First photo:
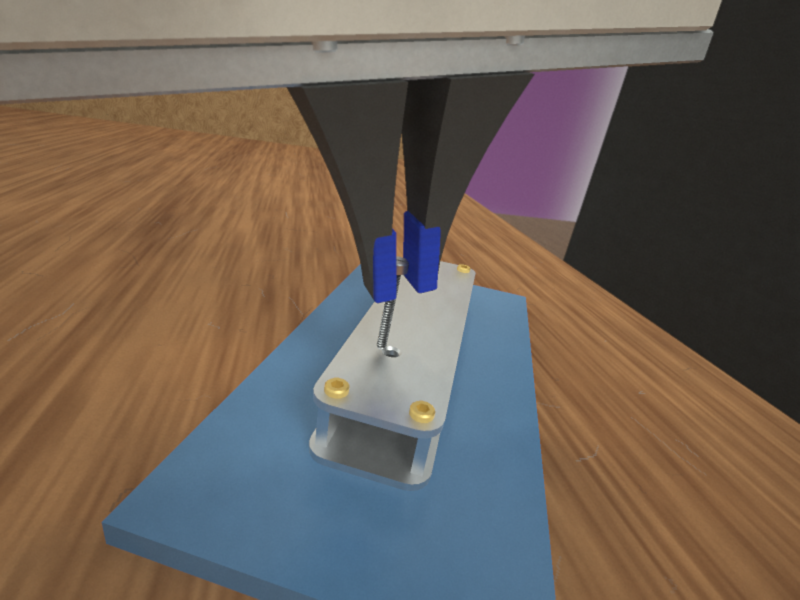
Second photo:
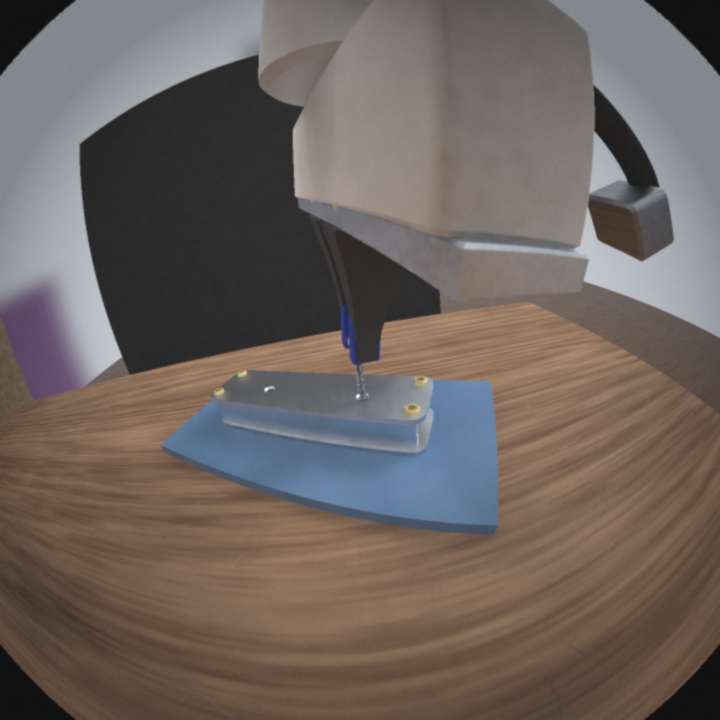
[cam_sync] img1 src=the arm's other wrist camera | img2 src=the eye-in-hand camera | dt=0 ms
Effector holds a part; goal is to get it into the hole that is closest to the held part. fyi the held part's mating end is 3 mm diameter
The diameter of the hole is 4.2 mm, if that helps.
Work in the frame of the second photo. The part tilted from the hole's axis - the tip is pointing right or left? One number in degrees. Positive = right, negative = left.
-2
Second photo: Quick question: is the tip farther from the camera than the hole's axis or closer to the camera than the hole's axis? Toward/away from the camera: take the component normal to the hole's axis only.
closer
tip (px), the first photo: (381, 346)
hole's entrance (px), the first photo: (391, 351)
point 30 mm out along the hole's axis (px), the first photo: (408, 252)
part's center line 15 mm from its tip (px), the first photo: (390, 300)
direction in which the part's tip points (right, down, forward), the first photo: [-0.18, 0.87, 0.45]
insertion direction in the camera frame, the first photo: [-0.15, 0.89, 0.42]
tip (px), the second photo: (362, 397)
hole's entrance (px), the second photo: (362, 396)
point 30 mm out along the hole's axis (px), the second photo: (351, 329)
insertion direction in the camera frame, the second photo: [0.15, 0.89, 0.42]
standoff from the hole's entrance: 1.5 mm
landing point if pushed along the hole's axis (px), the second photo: (363, 400)
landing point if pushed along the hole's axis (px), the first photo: (380, 351)
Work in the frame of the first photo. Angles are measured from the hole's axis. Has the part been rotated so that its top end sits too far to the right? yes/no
yes
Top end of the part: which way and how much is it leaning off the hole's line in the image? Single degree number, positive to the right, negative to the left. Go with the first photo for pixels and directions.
2°
